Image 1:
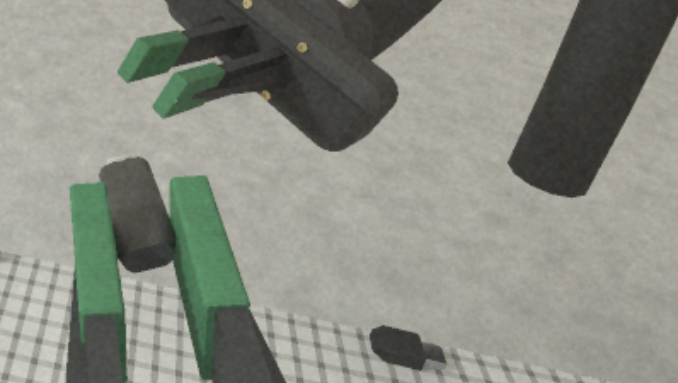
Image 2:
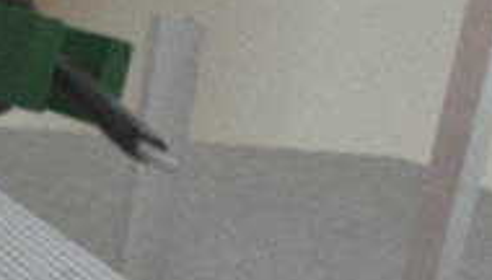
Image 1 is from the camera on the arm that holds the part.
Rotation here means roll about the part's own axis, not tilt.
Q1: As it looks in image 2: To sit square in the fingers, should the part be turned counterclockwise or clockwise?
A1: counterclockwise
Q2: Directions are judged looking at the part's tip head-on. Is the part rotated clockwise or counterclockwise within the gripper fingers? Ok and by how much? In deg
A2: clockwise, 11 deg
